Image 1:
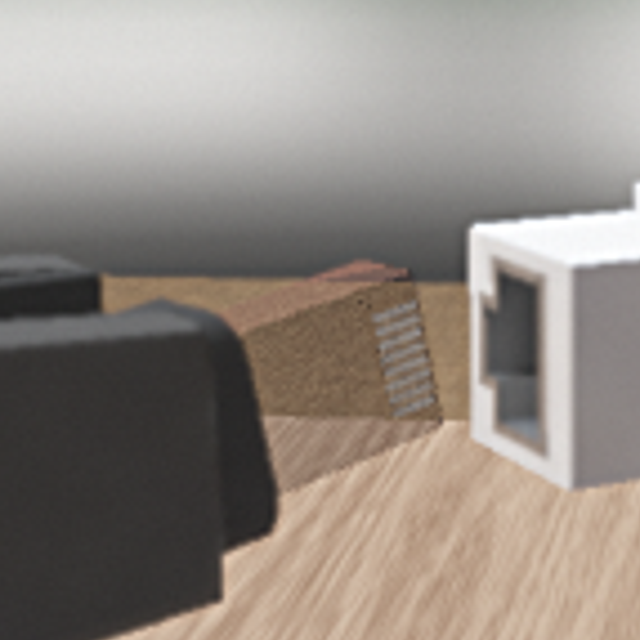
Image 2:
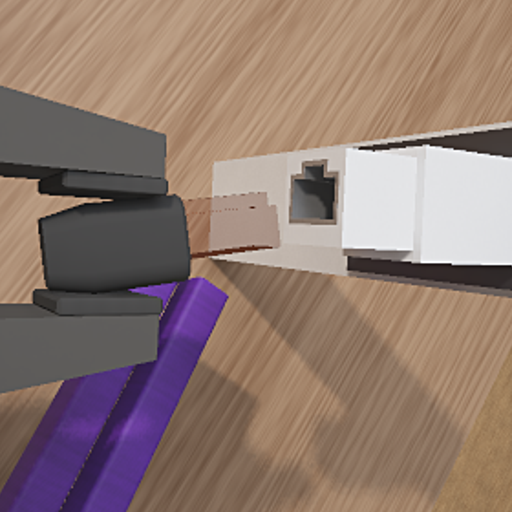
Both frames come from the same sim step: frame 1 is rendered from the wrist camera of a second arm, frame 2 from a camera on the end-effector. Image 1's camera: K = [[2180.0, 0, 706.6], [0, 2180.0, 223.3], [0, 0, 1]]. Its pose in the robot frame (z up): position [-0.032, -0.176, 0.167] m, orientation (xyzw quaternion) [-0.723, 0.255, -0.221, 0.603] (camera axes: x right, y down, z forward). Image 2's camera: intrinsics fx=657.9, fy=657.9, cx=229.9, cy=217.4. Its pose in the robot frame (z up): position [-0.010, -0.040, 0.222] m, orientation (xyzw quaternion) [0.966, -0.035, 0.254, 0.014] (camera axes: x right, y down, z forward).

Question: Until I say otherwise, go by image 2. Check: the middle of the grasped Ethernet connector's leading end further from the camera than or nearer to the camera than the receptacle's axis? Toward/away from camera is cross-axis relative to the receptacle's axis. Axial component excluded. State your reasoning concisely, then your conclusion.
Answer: Image 2: tip at [265, 225], receptacle at [312, 198]
Image 1: tip at [404, 342], receptacle at [518, 355]
Let g be the gap along the axis, d the offset away from image 2's camera, and s the offset downward in image 2
s ≈ 5.2 mm
In image 2 it looks 7.2 mm out along the axis: 0.8 g + 0.59 d - 0.02 s = 7.2
In image 1 it looks -1.9 mm across the axis (down is positive): 0.95 d + 0.3 s = -1.9
Solving: g = 11.8 mm, d = -3.6 mm
Final answer: nearer
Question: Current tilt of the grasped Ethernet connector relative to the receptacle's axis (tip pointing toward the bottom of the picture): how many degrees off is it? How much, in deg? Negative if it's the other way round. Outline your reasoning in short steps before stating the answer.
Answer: Tip at [265, 225]
30 mm back along its center line: [78, 249]
If it were straight, that would be at [84, 215]
The difference has a component of 36.1 px toward the bottom of the picture
At about 6.94 px/mm, that's 36.1 / 6.94 = 5.2 mm
Its back end leans asin(5.2 / 30) = 10° that way, so its tip points toward the top of the picture
Final answer: -10
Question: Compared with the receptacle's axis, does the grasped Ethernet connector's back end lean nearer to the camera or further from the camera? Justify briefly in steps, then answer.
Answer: If it were straight, the grasped Ethernet connector would be seen about 57° from end-on
It's seen about 68° from end-on
Its back end leans 68 - 57 = 11° further from the camera, so its tip points nearer to the camera
Final answer: further
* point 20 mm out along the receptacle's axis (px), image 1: [267, 387]
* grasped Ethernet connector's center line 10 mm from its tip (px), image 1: [283, 389]
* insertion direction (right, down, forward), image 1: [0.85, -0.08, 0.52]
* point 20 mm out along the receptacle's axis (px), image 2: [212, 189]
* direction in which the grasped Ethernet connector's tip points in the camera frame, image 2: [0.94, -0.11, 0.32]
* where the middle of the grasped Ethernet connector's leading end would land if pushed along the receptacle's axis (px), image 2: [323, 229]
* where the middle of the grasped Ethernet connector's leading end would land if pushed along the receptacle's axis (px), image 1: [551, 324]
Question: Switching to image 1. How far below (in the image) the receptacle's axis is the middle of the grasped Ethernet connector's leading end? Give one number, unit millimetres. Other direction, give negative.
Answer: -1.9
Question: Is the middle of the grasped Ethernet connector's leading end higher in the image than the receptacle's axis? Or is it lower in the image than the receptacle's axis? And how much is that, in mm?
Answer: higher, 1.9 mm
